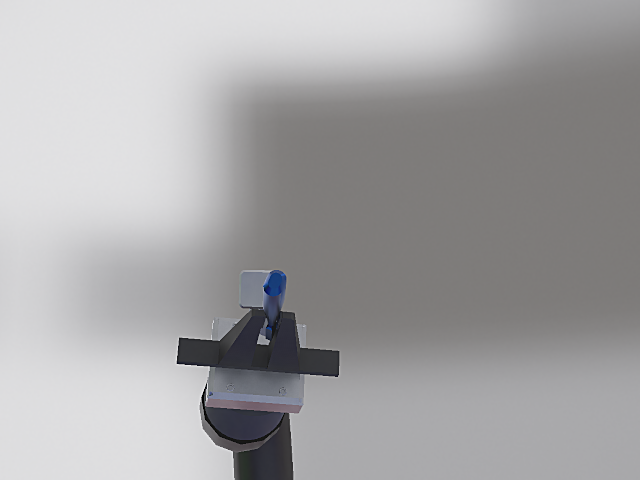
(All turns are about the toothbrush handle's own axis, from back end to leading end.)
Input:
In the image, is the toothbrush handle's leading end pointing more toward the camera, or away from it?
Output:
toward

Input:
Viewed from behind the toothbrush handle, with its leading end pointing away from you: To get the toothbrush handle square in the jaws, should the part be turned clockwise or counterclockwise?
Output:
clockwise

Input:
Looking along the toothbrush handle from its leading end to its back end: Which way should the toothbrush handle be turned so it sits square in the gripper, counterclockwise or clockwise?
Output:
counterclockwise

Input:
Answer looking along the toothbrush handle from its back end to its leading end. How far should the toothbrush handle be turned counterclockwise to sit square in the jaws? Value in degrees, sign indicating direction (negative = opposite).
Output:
-20
